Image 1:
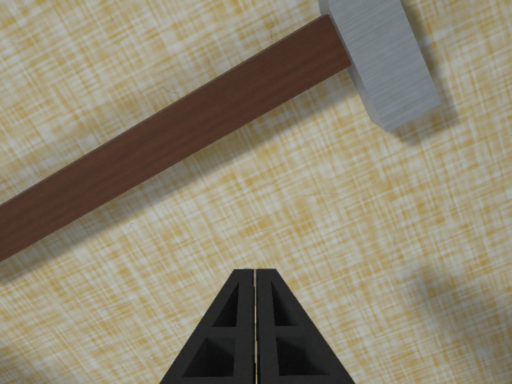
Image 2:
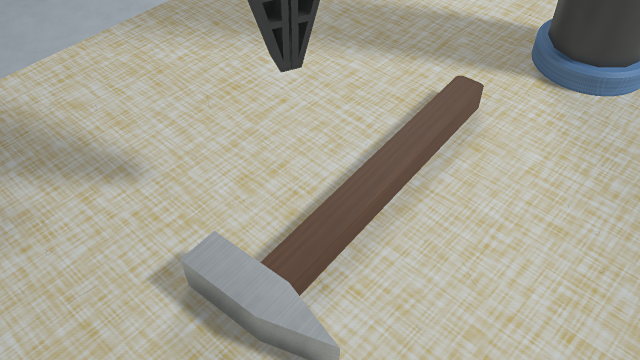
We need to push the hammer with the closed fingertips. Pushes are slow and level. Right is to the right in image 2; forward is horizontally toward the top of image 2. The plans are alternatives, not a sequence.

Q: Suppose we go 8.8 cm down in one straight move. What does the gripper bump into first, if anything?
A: Nothing

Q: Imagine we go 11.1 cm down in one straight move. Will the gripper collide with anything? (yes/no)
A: yes

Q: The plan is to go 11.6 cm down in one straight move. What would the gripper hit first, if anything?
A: The table
